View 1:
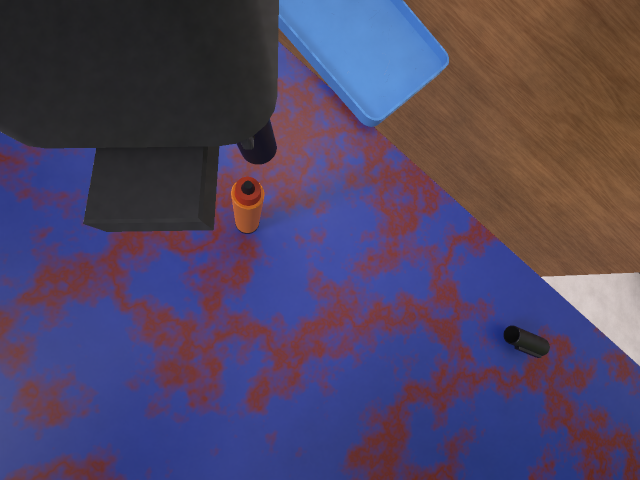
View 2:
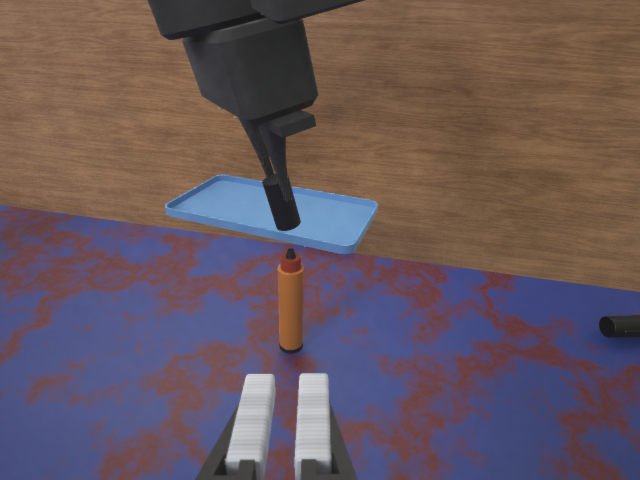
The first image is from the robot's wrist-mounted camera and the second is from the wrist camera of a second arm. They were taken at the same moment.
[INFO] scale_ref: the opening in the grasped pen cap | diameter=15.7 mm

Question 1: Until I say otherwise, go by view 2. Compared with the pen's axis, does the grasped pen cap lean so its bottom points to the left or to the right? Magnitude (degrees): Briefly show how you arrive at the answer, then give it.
Bottom at (288, 224)
30 mm back along its center line: (277, 186)
If it were straight, that would be at (288, 184)
The difference has a component of 10.8 px to the left
At about 1.5 px/mm, that's 10.8 / 1.5 = 7.2 mm
Its tail end leans asin(7.2 / 30) = 14° that way, so its bottom points to the right
Answer: right, 14°

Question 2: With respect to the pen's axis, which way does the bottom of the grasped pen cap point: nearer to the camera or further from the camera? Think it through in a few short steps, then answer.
Bottom at (288, 224)
30 mm back along its center line: (277, 186)
If it were straight, that would be at (288, 184)
The difference has a component of 0.7 px nearer to the camera
At about 0.56 px/mm, that's 0.7 / 0.56 = 1.2 mm
Its tail end leans asin(1.2 / 30) = 2° that way, so its bottom points further from the camera
Answer: further

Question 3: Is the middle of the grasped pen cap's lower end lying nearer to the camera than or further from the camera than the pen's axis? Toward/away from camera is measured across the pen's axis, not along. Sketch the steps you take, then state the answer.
View 2: bottom at (288, 224), pen at (290, 249)
View 1: bottom at (259, 148), pen at (248, 184)
Let g be the gap along the axis, d the offset away from view 2's camera, and s the offset to the right in view 2
s ≈ -1.4 mm
In view 2 it looks 18.2 mm out along the axis: 0.86 g + 0.52 d = 18.2
In view 1 it looks 18.1 mm out along the axis: 0.35 g + 0.86 d - 0.37 s = 18.1
Solving: g = 11.7 mm, d = 15.7 mm
Answer: further
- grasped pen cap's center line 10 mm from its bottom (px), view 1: (254, 136)
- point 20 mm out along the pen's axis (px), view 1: (248, 169)
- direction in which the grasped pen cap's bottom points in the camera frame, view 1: [-0.01, 0.22, 0.97]
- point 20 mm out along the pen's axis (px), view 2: (290, 224)
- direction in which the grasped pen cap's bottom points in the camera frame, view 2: [0.21, 0.82, 0.53]
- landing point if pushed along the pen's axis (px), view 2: (288, 238)
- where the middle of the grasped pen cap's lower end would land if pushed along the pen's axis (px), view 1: (258, 158)

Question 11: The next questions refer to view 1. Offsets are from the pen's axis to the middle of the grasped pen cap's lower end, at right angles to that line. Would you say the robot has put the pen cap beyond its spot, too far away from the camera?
Yes

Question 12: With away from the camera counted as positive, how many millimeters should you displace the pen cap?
-15.1 mm
